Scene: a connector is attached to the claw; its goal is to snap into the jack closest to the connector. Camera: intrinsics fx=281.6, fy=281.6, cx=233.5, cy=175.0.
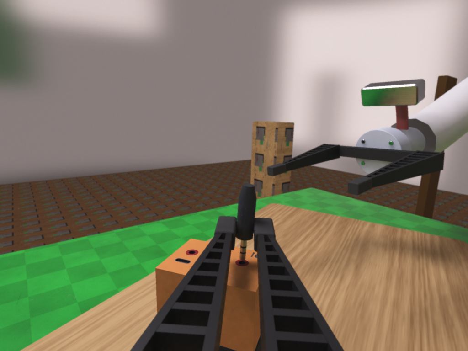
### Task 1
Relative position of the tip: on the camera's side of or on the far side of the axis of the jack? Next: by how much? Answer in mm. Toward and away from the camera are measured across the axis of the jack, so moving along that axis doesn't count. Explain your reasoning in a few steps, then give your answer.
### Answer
Tip at (242, 259), jack at (242, 262)
Gap along the axis ≈ 1.4 mm
Pushed straight in, it lands at (242, 261)
Its miss has a component of 1.4 px away from the camera
Scale that way ≈ 0.9 px/mm
Offset = 1.4 / 0.9 = 1.6 mm
Answer: far side, 1.6 mm

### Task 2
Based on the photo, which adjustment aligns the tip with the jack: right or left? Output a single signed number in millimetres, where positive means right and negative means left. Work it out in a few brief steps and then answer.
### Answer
Tip at (242, 259), jack at (242, 262)
Gap along the axis ≈ 1.4 mm
Pushed straight in, it lands at (242, 261)
Its miss has a component of 0.2 px right
Scale that way ≈ 1.77 px/mm
Offset = 0.2 / 1.77 = 0.1 mm
Answer: -0.1

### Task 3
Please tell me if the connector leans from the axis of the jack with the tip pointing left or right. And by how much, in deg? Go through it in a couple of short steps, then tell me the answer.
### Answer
Tip at (242, 259)
30 mm back along its center line: (246, 209)
If it were straight, that would be at (244, 208)
The difference has a component of 2.6 px right
At about 1.85 px/mm, that's 2.6 / 1.85 = 1.4 mm
Its upper end leans asin(1.4 / 30) = 3° that way, so its tip points left
Answer: left, 3°
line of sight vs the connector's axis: 59°
